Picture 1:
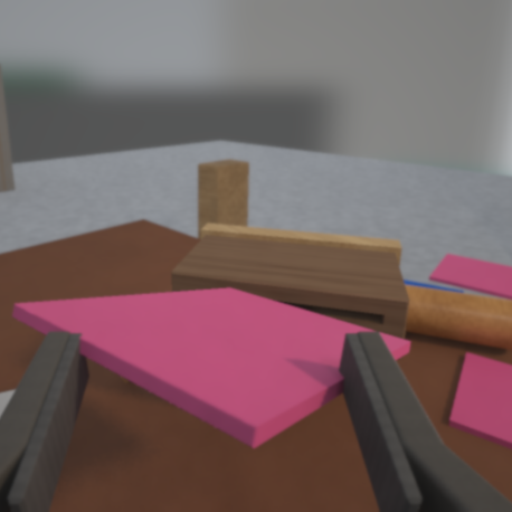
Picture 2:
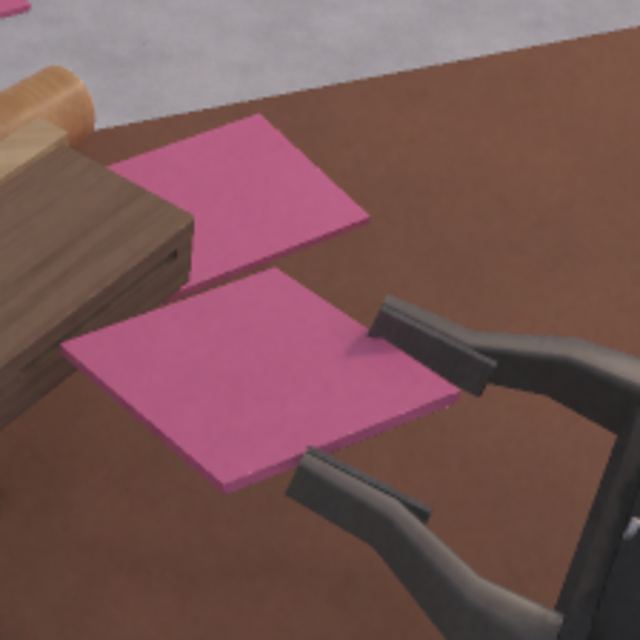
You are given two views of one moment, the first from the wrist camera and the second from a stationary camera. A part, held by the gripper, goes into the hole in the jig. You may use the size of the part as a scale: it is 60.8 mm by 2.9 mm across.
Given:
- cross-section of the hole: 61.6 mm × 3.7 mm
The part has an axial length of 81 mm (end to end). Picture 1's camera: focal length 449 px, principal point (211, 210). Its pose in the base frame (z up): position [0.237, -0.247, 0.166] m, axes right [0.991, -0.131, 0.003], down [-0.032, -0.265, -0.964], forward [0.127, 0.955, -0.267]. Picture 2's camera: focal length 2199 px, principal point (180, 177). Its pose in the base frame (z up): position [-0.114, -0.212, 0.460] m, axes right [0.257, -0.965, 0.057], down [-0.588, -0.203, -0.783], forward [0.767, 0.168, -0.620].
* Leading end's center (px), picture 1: (308, 315)
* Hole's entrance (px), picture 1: (292, 307)
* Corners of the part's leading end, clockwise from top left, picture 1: (230, 287), (411, 341), (409, 351), (229, 295)
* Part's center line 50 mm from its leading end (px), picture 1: (213, 335)
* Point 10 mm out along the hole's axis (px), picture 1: (288, 321)
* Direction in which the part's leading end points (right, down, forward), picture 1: [0.60, 0.10, 0.79]
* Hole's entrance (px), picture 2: (101, 312)
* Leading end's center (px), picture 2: (170, 309)
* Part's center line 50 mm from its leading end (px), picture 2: (272, 386)
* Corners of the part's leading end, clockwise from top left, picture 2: (59, 343), (274, 266), (275, 277), (61, 354)
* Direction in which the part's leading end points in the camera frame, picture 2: [-0.47, -0.30, 0.83]
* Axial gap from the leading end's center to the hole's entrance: 16.5 mm
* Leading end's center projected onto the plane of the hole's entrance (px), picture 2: (118, 280)
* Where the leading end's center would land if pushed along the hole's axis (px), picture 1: (311, 293)
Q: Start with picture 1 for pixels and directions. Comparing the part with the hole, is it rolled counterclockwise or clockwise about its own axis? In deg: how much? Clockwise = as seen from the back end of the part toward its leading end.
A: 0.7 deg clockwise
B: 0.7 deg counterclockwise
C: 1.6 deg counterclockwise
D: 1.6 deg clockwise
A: D
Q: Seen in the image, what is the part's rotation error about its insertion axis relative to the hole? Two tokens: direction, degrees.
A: clockwise 1.6
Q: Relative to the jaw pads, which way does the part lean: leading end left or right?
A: Right
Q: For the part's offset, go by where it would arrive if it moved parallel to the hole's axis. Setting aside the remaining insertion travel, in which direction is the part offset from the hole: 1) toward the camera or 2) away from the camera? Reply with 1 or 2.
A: 1
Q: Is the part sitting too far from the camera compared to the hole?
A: No
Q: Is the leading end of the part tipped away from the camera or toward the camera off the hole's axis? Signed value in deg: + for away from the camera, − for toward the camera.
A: 16.3
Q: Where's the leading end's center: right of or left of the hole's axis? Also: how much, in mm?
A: Right, 5.7 mm
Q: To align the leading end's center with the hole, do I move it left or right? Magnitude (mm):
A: Left, 5.7 mm
